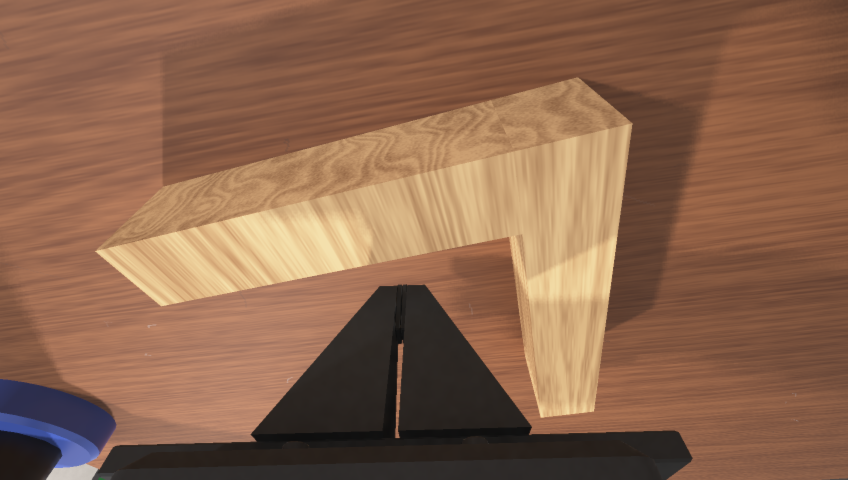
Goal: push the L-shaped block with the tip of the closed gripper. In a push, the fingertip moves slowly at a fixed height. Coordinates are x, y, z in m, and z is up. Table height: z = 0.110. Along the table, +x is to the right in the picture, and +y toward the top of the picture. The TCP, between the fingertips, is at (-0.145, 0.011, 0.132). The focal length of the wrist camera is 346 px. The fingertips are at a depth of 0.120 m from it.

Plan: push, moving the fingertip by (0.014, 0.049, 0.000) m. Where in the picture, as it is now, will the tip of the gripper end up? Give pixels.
(450, 163)

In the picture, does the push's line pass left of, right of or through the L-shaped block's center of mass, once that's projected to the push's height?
Left of it

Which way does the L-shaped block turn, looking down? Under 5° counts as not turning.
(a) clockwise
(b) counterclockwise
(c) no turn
a
